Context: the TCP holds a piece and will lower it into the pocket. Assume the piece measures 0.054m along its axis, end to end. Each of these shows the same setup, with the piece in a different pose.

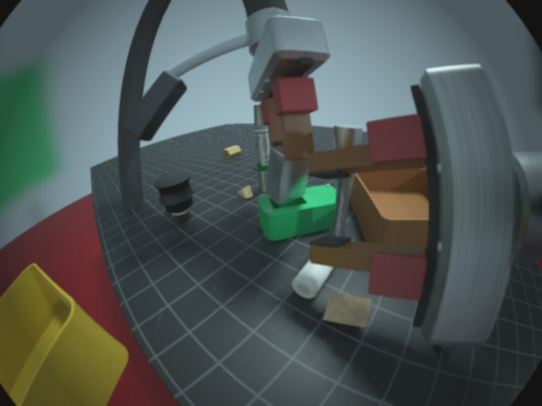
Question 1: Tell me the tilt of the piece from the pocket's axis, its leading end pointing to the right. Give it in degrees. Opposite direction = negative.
-9

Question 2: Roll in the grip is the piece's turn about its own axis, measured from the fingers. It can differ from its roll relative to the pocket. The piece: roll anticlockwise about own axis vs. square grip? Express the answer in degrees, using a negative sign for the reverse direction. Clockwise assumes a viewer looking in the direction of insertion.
22

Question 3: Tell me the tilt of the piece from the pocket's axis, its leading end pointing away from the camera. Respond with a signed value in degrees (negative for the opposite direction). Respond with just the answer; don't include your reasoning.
7

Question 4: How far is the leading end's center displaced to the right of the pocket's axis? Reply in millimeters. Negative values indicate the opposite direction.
-2.5
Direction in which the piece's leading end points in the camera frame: [-0.07, 0.80, 0.60]
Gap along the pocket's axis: 7.8 mm

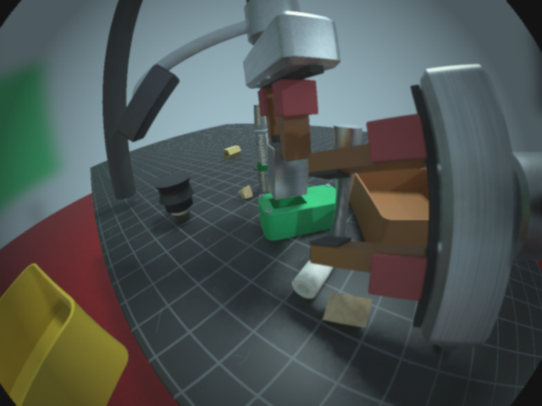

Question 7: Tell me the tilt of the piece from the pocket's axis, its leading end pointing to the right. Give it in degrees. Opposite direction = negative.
-2

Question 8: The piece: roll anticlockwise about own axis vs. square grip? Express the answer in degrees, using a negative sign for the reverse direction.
0

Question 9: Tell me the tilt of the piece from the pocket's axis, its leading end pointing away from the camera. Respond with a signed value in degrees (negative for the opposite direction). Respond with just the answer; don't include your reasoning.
2

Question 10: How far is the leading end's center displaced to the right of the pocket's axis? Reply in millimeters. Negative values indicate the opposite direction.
0.0
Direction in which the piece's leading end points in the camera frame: [0.04, 0.85, 0.52]
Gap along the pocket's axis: 10.5 mm

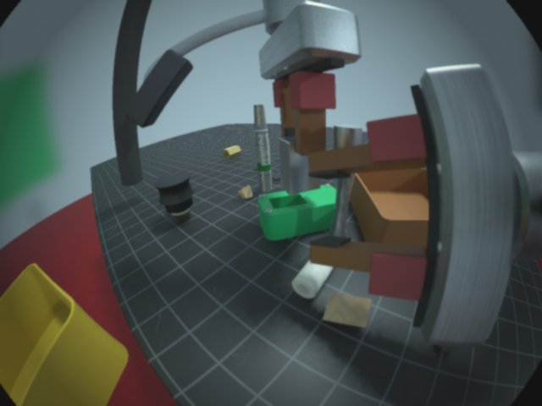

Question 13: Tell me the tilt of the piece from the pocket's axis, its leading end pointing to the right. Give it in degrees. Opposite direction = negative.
-1

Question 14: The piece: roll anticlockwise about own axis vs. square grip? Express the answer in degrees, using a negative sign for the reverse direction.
6

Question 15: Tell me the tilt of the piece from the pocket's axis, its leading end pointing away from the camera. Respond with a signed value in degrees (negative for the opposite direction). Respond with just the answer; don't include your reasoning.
3

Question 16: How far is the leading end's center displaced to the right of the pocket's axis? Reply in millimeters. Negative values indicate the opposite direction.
14.1
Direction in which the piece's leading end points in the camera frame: [0.06, 0.84, 0.54]
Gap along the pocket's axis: 17.2 mm

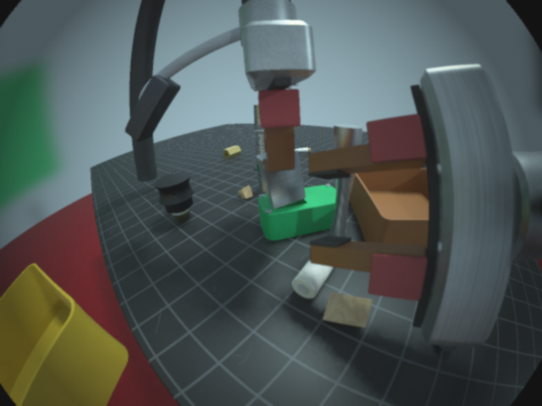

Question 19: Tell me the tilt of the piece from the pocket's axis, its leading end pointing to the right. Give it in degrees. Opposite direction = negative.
10

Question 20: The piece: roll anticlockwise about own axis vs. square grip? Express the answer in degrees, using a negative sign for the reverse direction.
13

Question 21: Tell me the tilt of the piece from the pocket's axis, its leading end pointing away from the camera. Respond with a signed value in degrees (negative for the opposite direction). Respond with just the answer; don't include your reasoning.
0

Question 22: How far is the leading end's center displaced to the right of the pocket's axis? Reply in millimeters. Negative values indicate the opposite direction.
-1.1
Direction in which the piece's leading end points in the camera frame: [0.24, 0.86, 0.46]
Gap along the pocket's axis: 4.2 mm

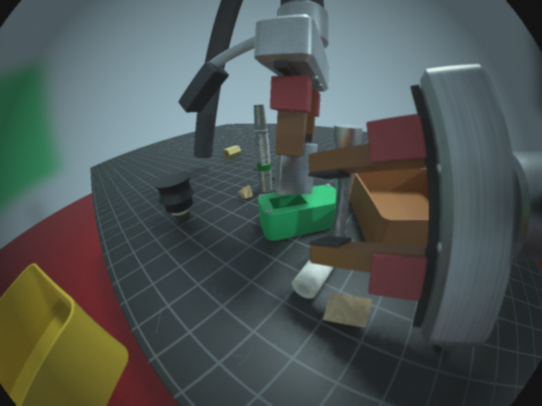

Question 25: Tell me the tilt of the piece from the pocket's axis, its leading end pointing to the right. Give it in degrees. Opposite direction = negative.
-6

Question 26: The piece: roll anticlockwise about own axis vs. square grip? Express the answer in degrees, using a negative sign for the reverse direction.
31

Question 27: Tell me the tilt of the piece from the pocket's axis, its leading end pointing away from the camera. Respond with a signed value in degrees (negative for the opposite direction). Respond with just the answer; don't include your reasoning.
-6

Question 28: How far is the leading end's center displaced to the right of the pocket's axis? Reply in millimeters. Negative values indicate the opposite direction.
5.8
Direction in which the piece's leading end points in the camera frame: [-0.04, 0.91, 0.41]
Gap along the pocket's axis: 11.7 mm
